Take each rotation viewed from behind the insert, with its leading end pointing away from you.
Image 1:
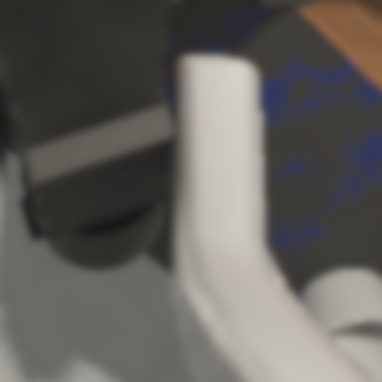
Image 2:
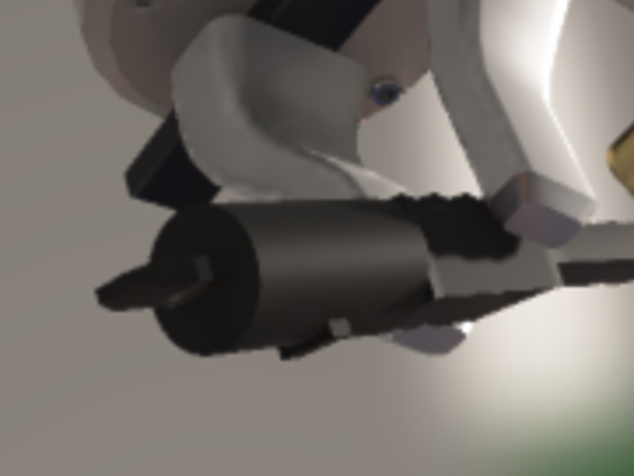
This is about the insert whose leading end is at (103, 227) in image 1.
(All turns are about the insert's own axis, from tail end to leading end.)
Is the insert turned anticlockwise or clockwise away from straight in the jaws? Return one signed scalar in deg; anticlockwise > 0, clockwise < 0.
19.6
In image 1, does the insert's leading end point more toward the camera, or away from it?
Away
